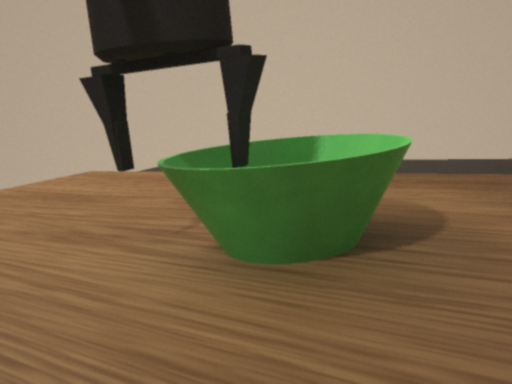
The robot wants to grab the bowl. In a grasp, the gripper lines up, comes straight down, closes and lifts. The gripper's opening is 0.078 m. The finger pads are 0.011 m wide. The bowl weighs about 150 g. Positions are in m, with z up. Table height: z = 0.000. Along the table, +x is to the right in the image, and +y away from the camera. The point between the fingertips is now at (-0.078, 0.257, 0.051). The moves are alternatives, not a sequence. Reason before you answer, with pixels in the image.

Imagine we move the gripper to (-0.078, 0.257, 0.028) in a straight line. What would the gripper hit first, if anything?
Path of the gripper's tip: (179, 168) to (184, 206)
Height above the table: 0.051 m to 0.028 m
Nothing is in the way.
Answer: Nothing

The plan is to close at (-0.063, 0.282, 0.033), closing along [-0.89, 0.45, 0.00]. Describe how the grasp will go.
Open fingertips: (163, 189) and (265, 189)
Their height above the table: 0.033 m
Way in: clear.
The fingers overlap it by 0.025 m from their tips.
Width at the pads: 0.018 m
Once gripped, the pads press on it about 20° from head-on.
Weight: about 150 g
Center of mass: (287, 202), 0.064 m horizontally from the middle of where it's gripped
That's more twist than the pads can resist.
Answer: It swings in the fingers, since they grip too far from its center of mass.
